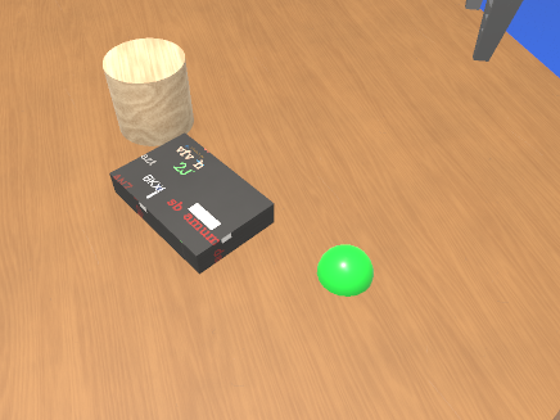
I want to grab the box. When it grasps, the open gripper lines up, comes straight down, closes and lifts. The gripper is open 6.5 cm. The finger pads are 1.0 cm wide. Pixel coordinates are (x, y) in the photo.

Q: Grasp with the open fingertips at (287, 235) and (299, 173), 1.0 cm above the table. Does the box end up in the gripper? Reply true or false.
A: false
